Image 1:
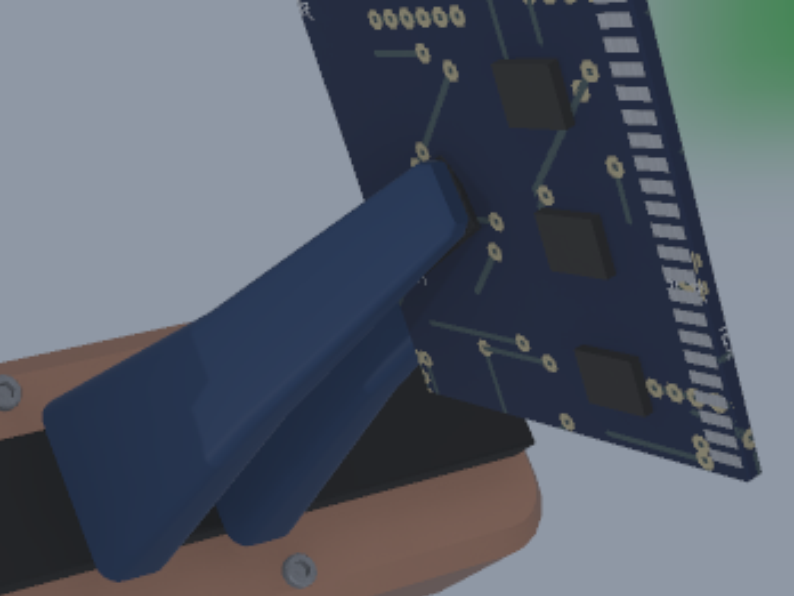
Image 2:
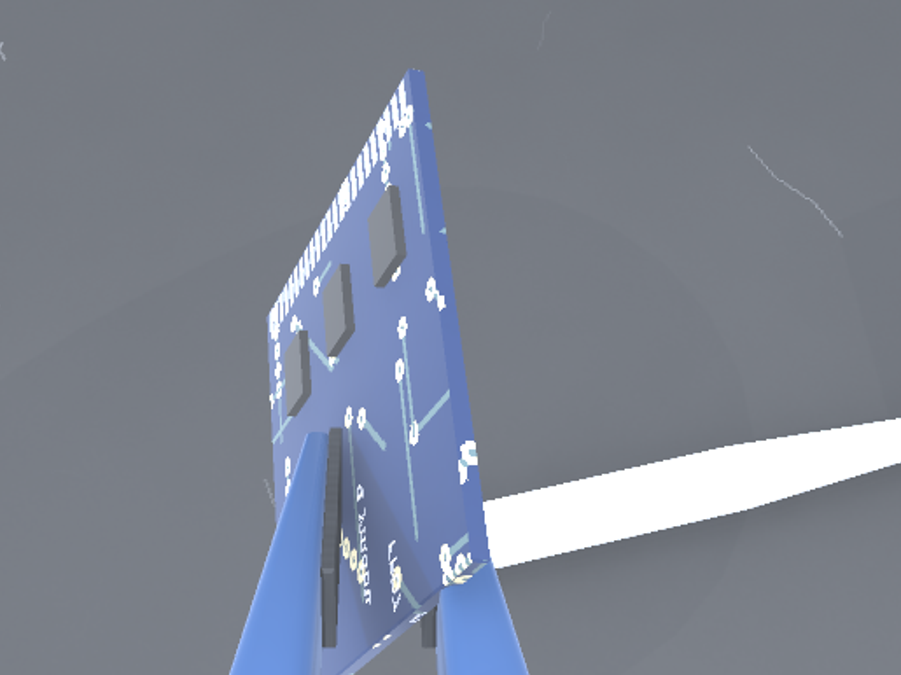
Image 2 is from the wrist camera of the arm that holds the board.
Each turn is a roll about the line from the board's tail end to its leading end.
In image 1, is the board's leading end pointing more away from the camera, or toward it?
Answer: toward
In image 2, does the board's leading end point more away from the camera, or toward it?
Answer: away
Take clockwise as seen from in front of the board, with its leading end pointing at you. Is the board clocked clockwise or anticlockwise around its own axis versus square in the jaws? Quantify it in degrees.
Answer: anticlockwise, 19.9°
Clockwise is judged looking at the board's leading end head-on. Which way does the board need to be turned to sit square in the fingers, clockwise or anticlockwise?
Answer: clockwise
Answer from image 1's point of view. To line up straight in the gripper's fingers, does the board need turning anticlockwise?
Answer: no
